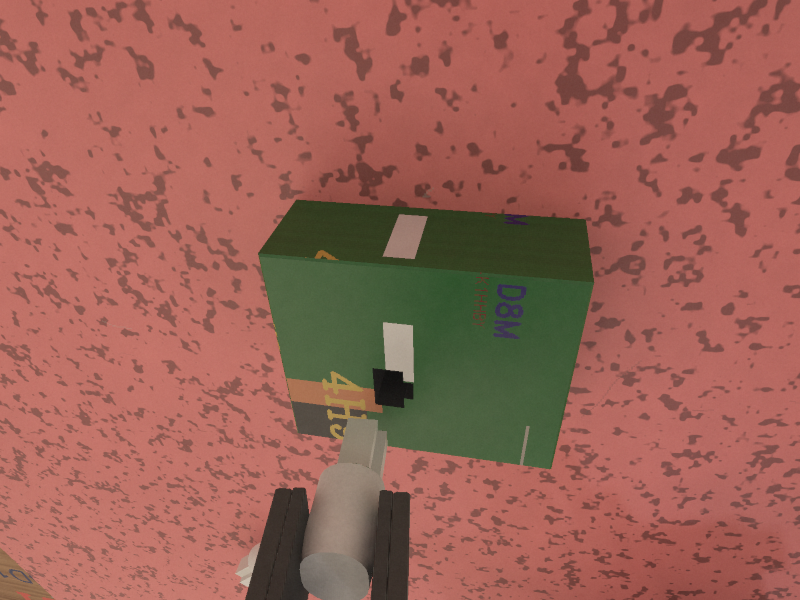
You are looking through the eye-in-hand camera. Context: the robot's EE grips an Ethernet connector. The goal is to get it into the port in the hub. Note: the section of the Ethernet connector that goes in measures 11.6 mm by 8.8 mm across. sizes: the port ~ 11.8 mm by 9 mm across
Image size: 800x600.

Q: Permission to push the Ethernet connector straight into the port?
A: Not yet. Tilt the Ethernet connector's tail end 4° left and 7° to the far side, pivoting on its tip. Shift the Ethernet connector 2 mm right and 12 mm to the near side. Then guide it straight in.

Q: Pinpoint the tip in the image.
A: (363, 436)

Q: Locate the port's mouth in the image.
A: (388, 388)

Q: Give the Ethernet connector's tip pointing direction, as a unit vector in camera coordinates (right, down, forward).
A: [0.10, -0.53, 0.84]

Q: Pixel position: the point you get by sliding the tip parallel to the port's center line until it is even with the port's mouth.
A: (368, 419)
